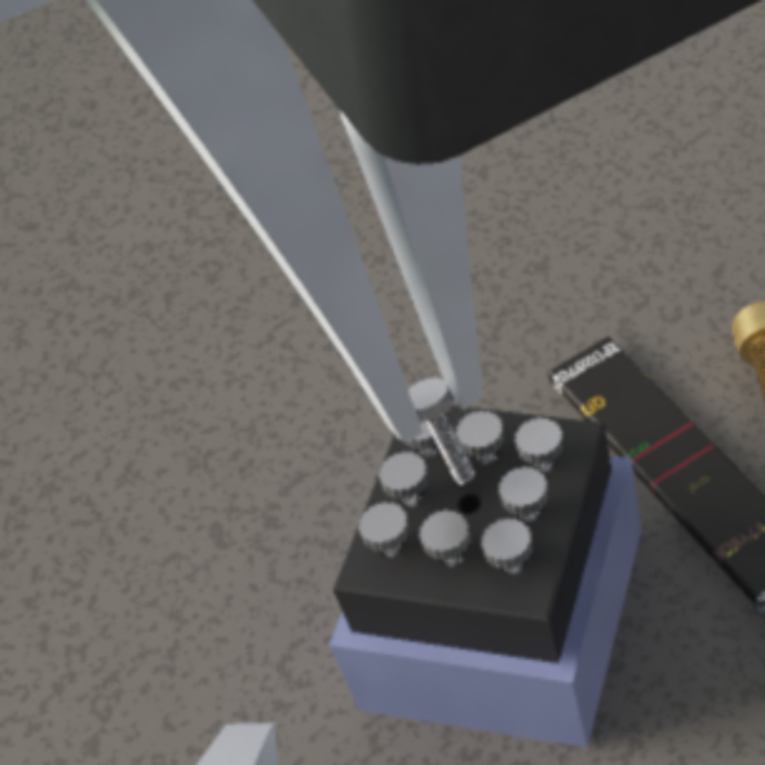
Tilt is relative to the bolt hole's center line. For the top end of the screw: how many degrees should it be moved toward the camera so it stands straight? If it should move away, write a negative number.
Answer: +16°

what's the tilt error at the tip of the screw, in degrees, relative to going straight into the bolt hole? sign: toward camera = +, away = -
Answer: +16°

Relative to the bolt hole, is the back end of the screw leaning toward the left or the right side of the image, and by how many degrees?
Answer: Toward the left side, 8 degrees

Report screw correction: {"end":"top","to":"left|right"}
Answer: {"end":"top","to":"right"}

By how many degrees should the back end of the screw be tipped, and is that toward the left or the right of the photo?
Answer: 8°, toward the right.

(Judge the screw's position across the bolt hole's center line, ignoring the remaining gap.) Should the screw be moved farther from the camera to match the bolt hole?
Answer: Yes

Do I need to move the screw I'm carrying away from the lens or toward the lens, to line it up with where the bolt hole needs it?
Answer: I need to move it away from the lens.

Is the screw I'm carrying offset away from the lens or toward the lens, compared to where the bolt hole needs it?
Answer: It's offset toward the lens.
